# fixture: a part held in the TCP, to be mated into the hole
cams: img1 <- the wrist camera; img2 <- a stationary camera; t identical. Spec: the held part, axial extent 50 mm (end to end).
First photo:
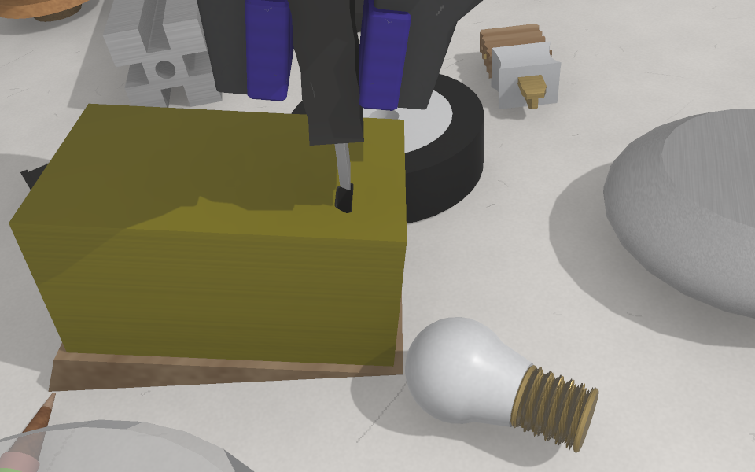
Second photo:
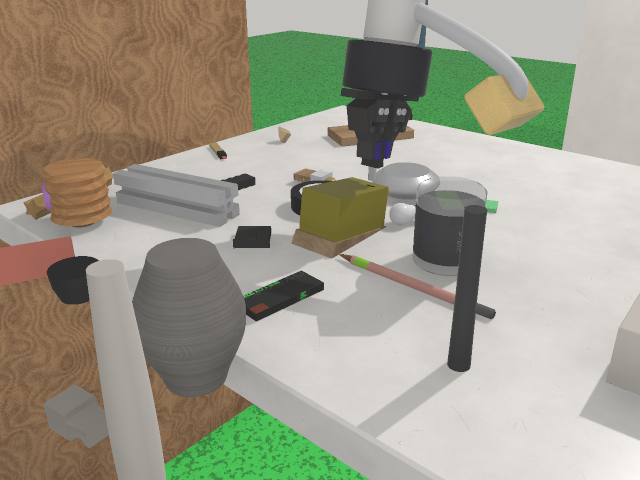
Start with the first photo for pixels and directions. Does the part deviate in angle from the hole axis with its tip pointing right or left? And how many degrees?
right, 6°

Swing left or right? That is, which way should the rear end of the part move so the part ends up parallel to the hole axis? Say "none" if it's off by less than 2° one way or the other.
right

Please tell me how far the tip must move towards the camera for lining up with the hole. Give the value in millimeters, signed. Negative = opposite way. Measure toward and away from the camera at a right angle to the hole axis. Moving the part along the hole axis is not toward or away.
-0.2

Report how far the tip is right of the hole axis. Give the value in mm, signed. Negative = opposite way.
+0.2
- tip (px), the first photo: (345, 177)
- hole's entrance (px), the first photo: (344, 197)
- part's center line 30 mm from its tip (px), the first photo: (326, 16)
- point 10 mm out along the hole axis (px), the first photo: (344, 152)
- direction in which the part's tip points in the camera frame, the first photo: [0.06, 0.73, 0.68]
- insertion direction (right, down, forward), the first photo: [-0.05, 0.74, 0.68]
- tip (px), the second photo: (371, 180)
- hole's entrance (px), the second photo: (370, 185)
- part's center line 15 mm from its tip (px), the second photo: (372, 163)
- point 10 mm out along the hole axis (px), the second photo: (371, 174)
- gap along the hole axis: 4.6 mm
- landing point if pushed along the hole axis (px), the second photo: (370, 185)
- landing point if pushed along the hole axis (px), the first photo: (345, 197)
